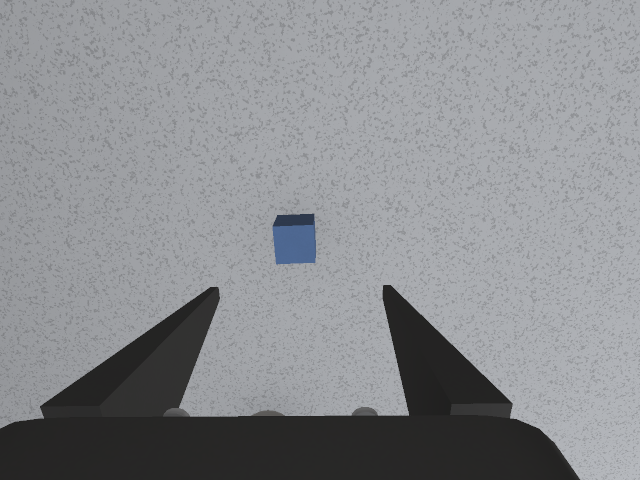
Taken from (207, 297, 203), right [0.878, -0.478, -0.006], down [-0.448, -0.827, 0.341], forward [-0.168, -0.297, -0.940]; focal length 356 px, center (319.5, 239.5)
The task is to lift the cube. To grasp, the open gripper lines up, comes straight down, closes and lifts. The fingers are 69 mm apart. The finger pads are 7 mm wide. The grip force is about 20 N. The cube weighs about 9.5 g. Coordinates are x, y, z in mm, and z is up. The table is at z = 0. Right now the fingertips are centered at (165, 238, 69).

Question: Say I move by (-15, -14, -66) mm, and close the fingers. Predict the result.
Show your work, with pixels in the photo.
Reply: Open fingertips: (240, 268) and (352, 267)
Their height above the table: 3 mm
Way in: clear.
Between the pads: nothing. They close 8 mm to the side of it.
Answer: The fingers miss it, and close on air.

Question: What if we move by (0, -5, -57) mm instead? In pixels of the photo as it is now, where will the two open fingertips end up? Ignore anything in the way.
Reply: (251, 252) and (370, 251)

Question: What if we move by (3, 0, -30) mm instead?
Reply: (239, 261) and (377, 260)

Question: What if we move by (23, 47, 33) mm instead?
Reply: (162, 185) and (404, 182)

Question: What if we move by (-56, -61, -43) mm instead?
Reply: (218, 375) and (330, 374)
